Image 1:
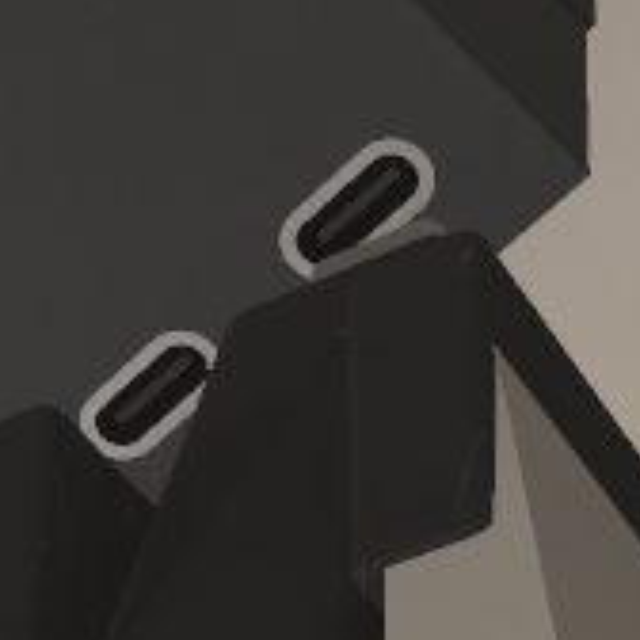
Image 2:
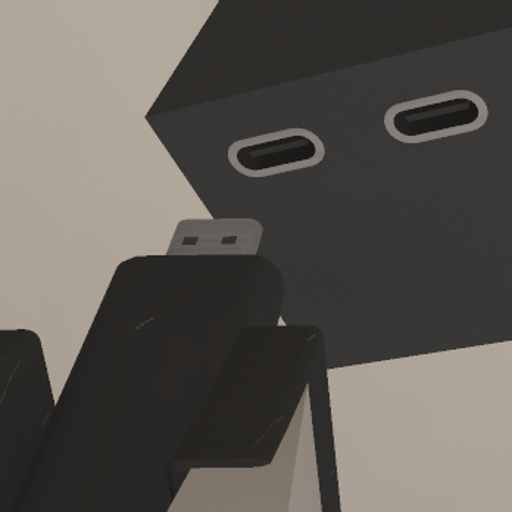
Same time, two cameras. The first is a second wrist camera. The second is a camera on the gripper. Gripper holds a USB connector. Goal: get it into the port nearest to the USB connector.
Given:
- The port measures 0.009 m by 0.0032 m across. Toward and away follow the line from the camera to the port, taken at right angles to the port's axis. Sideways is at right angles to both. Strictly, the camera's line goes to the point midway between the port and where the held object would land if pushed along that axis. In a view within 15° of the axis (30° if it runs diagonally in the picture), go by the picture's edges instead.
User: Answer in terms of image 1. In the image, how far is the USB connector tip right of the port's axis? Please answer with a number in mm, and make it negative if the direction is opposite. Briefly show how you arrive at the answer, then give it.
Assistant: Tip at (379, 257), port at (357, 210)
Gap along the axis ≈ 10.7 mm
Pushed straight in, it lands at (391, 178)
Its miss has a component of 28.8 px right
Scale that way ≈ 17.03 px/mm
Offset = 28.8 / 17.03 = 1.7 mm
So: 1.7
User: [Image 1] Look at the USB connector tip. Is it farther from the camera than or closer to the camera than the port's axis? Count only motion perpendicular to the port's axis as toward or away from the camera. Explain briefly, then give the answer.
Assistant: Image 1: tip at (379, 257), port at (357, 210)
Image 2: tip at (220, 226), port at (275, 153)
Let g be the gap along the axis, d the offset away from image 1's camera, and s the offset to the right in image 1
s ≈ 1.7 mm
In image 1 it looks 2.3 mm out along the axis: 0.42 g + 0.91 d - 0.01 s = 2.3
In image 2 it looks 8.7 mm out along the axis: 0.67 g - 0.74 d - 0.11 s = 8.7
Solving: g = 10.6 mm, d = -2.4 mm
So: Closer
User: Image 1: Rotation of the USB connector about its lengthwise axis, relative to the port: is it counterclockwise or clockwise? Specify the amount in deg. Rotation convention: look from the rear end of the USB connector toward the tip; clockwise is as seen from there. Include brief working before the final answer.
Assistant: Across its tip, its midline runs from (315, 284) to (446, 229)
Matched to the port, that would run from (328, 300) to (432, 212)
So it's rolled about 17° clockwise
So: 17° clockwise
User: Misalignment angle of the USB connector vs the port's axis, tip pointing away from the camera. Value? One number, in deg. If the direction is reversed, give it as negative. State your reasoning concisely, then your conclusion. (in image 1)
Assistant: If it were straight, the USB connector would be seen about 26° from end-on
It's seen about 29° from end-on
Its rear end leans 29 - 26 = 3° farther from the camera, so its tip points closer to the camera
So: -3
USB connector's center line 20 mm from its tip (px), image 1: (323, 448)
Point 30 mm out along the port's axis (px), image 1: (313, 466)
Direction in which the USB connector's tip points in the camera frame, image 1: [0.14, -0.56, 0.82]
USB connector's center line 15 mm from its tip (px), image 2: (180, 345)
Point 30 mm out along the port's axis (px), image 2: (176, 379)
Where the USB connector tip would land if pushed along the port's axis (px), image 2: (252, 158)
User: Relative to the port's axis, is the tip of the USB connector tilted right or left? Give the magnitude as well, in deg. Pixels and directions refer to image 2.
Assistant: 4° left
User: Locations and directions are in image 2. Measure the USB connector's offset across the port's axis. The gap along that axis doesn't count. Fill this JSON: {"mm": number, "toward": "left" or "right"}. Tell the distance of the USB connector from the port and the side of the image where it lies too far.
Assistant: {"mm": 2.0, "toward": "left"}
